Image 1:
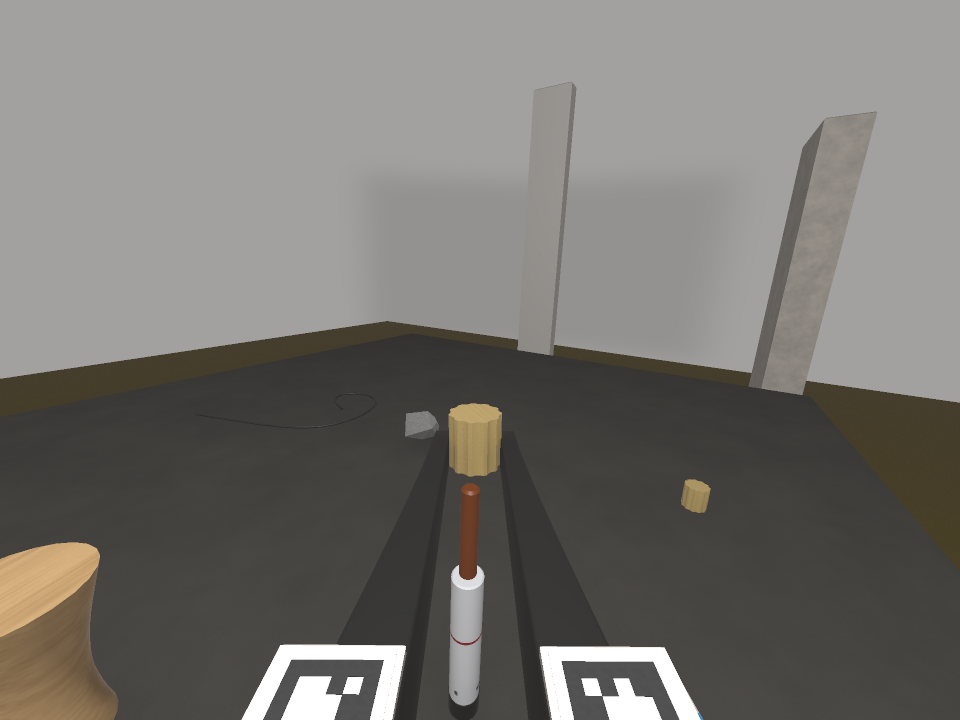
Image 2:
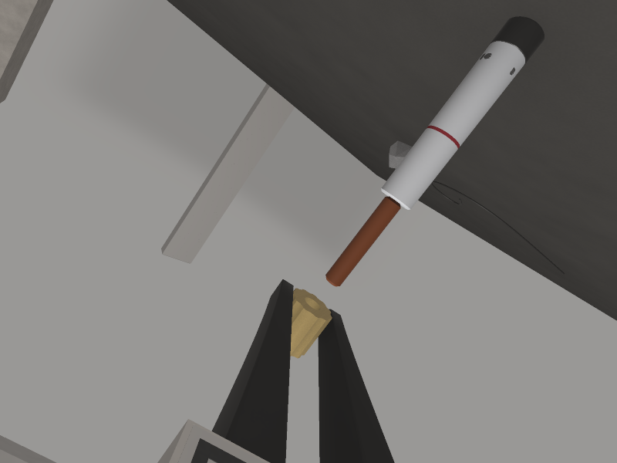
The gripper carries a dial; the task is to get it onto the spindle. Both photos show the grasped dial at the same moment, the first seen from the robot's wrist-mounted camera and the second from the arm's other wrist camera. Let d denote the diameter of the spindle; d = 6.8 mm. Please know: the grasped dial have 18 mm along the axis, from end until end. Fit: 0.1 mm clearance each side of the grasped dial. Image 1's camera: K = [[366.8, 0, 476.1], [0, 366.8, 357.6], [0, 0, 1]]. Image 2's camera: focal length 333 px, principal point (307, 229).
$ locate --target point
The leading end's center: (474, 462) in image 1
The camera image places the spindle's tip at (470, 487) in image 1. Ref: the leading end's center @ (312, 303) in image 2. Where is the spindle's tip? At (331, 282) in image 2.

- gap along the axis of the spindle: 10.5 mm
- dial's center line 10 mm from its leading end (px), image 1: (475, 435)
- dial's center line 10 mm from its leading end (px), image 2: (297, 323)
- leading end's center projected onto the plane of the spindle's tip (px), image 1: (473, 489)
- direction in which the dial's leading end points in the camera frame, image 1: [-0.01, 0.97, 0.23]
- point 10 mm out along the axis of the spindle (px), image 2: (315, 302)
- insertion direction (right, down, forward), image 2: [0.58, -0.80, -0.18]
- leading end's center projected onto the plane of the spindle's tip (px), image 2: (329, 282)

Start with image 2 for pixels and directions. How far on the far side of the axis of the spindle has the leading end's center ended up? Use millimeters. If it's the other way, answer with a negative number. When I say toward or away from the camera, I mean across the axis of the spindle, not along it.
-1.6

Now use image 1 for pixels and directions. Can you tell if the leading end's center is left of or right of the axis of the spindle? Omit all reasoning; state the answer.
right

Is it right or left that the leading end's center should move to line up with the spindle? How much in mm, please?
1.1 mm left
